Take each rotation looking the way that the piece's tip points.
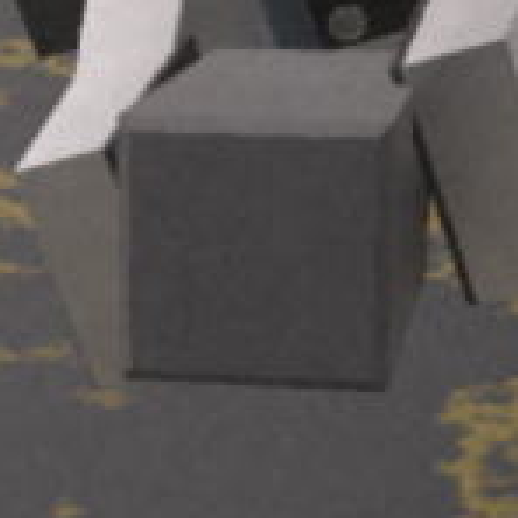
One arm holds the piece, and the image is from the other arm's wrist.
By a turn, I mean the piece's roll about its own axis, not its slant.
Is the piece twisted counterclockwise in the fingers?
yes

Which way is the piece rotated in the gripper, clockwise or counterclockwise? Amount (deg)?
17° counterclockwise
